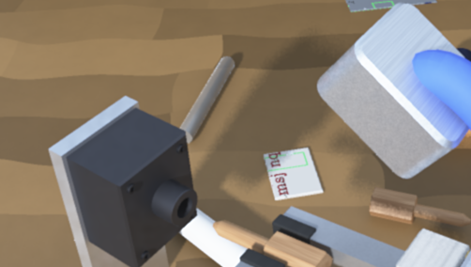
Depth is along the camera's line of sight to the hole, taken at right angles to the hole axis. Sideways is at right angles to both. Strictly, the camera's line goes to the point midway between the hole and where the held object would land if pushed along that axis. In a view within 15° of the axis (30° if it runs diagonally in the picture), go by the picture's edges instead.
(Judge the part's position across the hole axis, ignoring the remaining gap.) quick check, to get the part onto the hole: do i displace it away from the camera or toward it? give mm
toward the camera, 12.8 mm
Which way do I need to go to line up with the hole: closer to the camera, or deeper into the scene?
Closer to the camera.
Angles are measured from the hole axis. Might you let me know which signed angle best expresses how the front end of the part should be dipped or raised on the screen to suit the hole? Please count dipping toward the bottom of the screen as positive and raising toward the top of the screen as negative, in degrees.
-4°
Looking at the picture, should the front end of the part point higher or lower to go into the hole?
higher
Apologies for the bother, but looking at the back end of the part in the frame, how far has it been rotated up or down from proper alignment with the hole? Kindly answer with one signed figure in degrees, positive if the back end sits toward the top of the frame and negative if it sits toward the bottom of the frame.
+4°
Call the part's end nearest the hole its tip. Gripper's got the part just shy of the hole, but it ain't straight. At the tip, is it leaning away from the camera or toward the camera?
Away
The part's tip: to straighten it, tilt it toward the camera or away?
Toward, by 3°.
